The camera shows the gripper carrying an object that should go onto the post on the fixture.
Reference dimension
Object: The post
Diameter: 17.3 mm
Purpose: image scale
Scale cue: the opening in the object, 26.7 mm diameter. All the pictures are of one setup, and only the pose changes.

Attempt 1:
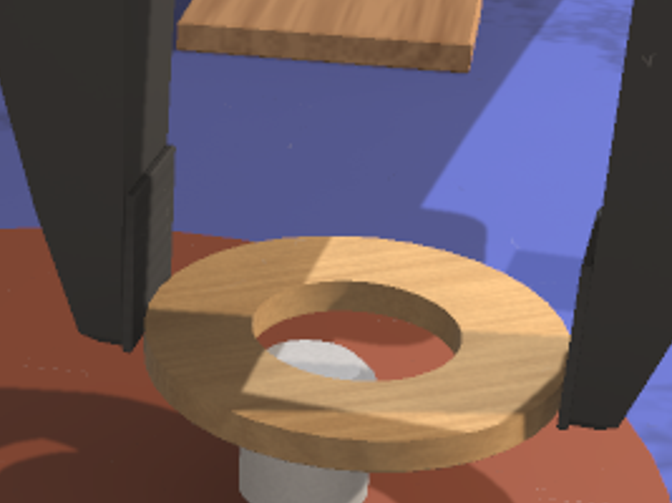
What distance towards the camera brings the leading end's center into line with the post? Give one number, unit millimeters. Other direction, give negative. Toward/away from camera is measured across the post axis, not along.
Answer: -1.1
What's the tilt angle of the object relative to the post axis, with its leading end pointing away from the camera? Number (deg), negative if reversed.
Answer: 2.1
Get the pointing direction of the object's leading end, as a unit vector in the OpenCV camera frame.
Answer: [-0.02, 0.87, 0.50]
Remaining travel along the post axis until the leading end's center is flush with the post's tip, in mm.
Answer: 1.5 mm

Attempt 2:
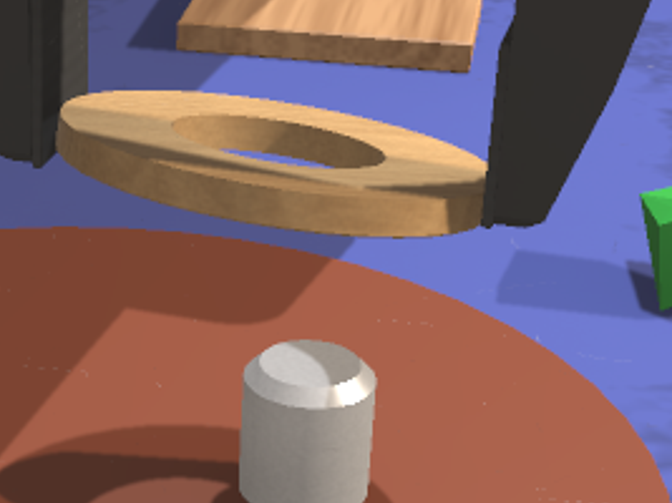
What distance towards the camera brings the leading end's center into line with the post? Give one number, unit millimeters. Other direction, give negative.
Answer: -0.8
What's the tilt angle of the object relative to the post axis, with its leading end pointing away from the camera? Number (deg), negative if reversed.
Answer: -9.9
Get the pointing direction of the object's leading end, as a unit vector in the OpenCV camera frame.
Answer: [-0.14, 0.94, 0.32]
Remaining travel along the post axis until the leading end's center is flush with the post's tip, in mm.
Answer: 26.1 mm

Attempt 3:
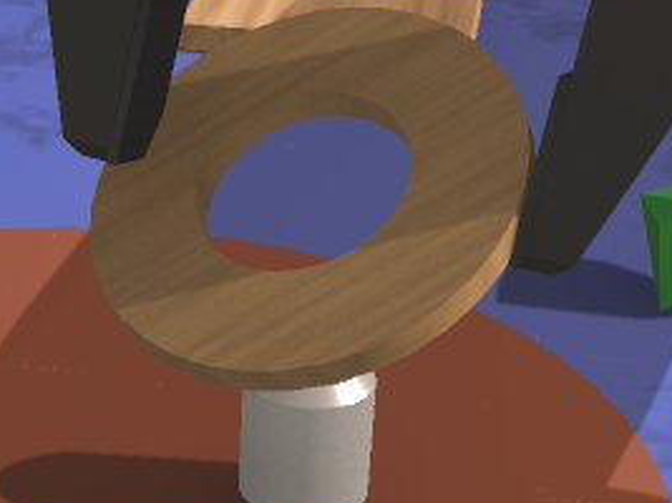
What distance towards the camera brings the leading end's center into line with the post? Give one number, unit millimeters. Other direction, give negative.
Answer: -7.3
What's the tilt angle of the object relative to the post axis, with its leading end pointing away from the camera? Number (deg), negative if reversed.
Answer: 29.3
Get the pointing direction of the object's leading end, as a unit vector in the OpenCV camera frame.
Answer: [0.35, 0.54, 0.77]
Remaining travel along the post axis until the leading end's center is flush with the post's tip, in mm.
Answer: 25.6 mm

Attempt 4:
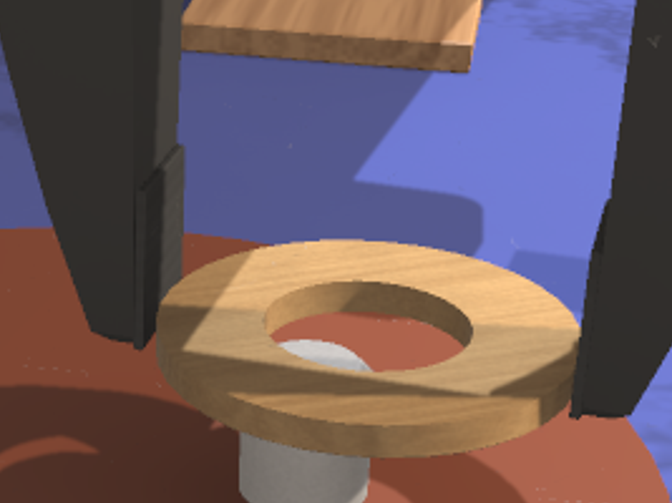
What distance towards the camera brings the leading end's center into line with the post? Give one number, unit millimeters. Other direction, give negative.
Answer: -0.1
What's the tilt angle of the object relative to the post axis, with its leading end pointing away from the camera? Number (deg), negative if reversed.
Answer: -0.6
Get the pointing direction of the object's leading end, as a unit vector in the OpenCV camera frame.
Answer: [0.00, 0.89, 0.46]
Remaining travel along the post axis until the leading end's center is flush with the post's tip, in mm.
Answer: 1.6 mm

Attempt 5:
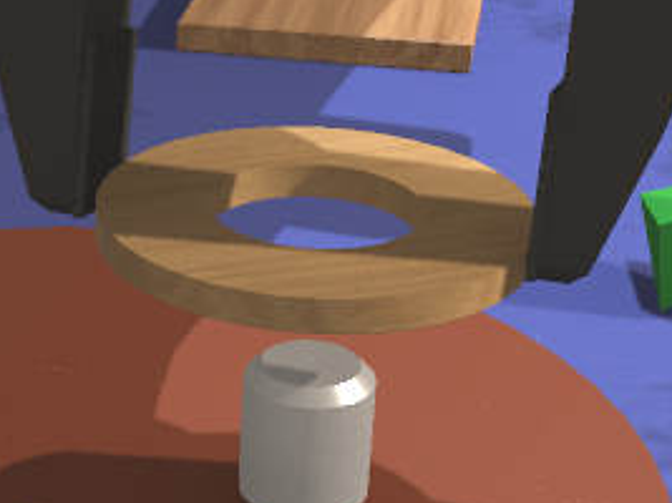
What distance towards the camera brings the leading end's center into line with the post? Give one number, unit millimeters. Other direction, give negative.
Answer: -3.0
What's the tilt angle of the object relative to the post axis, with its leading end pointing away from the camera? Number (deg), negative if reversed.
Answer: -0.1
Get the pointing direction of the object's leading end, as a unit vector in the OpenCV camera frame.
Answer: [-0.01, 0.88, 0.47]
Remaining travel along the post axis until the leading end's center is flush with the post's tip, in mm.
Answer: 19.0 mm

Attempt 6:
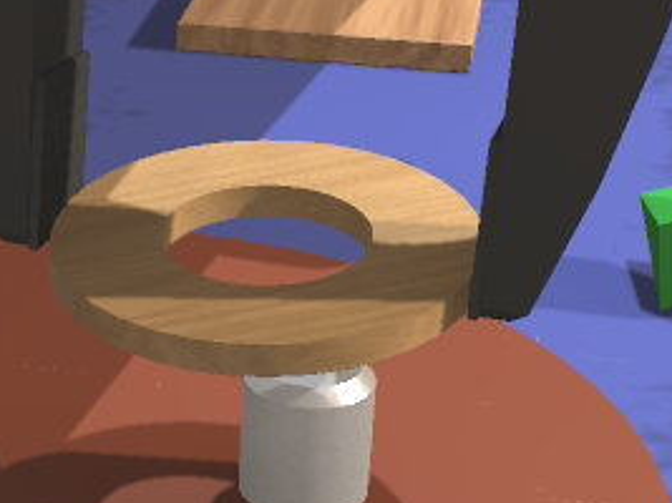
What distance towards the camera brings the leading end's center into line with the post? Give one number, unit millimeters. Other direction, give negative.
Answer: -1.0
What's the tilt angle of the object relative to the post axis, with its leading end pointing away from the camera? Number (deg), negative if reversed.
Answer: 4.3
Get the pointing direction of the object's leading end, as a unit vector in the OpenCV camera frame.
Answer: [0.04, 0.85, 0.53]
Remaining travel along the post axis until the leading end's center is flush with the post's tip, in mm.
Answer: 14.2 mm

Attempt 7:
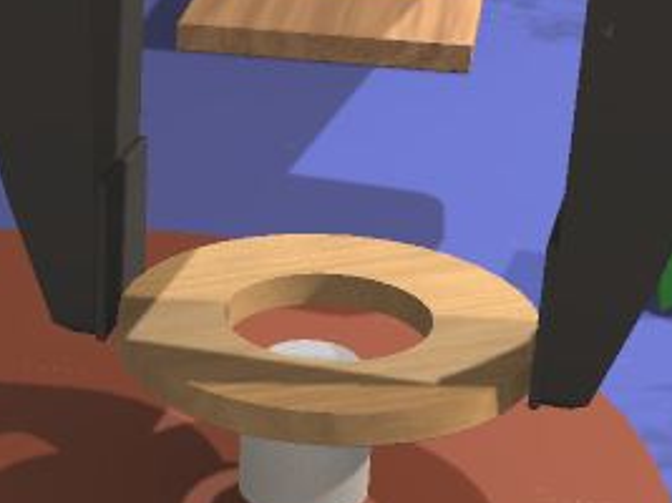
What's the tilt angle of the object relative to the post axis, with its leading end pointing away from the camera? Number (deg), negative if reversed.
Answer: -1.2
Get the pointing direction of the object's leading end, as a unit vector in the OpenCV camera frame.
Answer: [-0.01, 0.89, 0.45]
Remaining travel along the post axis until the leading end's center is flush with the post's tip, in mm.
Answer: 2.4 mm

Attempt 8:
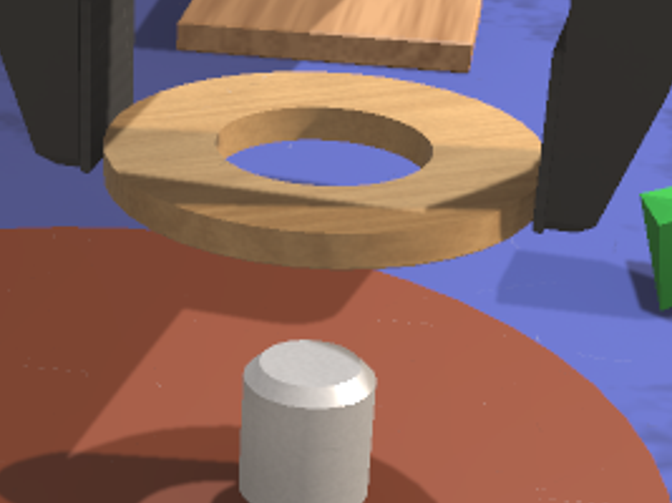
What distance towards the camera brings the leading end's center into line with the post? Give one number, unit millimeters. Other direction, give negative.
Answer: 0.0
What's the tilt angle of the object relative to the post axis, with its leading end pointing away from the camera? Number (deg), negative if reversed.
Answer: 0.0
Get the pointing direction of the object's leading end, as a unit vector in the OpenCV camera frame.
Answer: [-0.01, 0.88, 0.47]
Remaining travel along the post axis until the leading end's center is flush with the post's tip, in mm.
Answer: 25.7 mm
